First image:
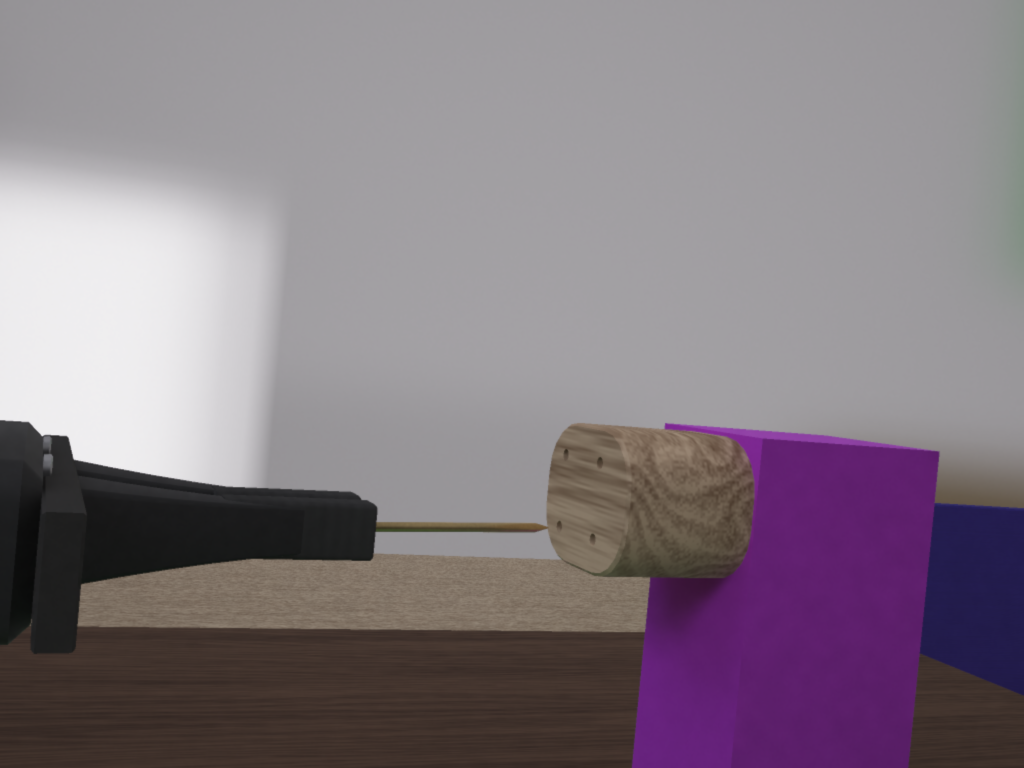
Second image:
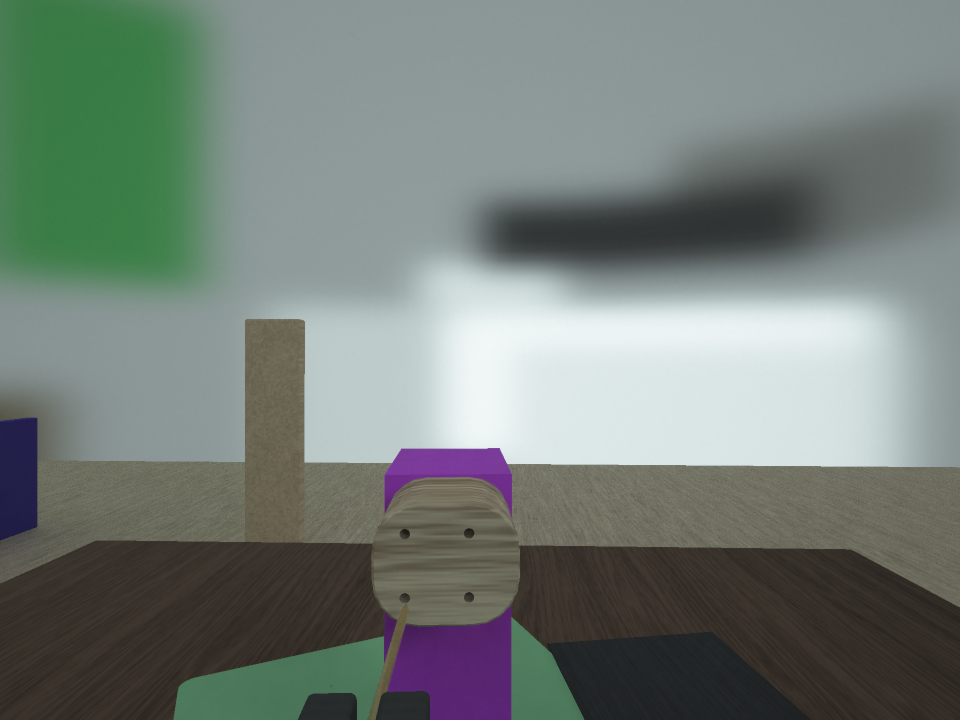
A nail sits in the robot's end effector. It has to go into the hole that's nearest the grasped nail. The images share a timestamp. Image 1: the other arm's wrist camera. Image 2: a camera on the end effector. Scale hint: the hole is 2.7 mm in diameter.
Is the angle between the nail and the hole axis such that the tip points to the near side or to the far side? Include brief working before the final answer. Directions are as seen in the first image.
If it were straight, the nail would be seen about 64° from end-on
It's seen about 67° from end-on
Its rear end leans 67 - 64 = 3° to the far side, so its tip points to the near side
So: Near side

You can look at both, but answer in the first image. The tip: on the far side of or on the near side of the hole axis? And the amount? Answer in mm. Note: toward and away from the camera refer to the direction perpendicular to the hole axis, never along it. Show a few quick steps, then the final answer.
The first image: tip at (548, 527), hole at (559, 526)
The second image: tip at (406, 604), hole at (404, 598)
Let g be the gap along the axis, d the offset away from the first image's camera, and s the offset downward in the first image
s ≈ 0.3 mm
In the first image it looks 2.5 mm out along the axis: 0.9 g + 0.44 d = 2.5
In the second image it looks 0.8 mm across the axis (right is positive): -0.93 d + 0.37 s = 0.8
Solving: g = 3.1 mm, d = -0.7 mm
So: 0.7 mm to the near side

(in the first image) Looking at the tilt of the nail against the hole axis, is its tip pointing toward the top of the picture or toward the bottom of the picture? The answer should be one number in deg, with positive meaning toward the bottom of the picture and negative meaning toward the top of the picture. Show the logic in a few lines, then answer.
Tip at (548, 527)
30 mm back along its center line: (421, 527)
If it were straight, that would be at (423, 523)
The difference has a component of 3.4 px toward the bottom of the picture
At about 4.63 px/mm, that's 3.4 / 4.63 = 0.7 mm
Its rear end leans asin(0.7 / 30) = 1° that way, so its tip points toward the top of the picture
So: -1
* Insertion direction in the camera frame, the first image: [0.92, 0.08, 0.39]
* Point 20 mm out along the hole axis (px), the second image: (395, 638)
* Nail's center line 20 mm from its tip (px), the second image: (393, 649)
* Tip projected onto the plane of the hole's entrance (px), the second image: (407, 599)
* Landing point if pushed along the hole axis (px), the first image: (560, 528)
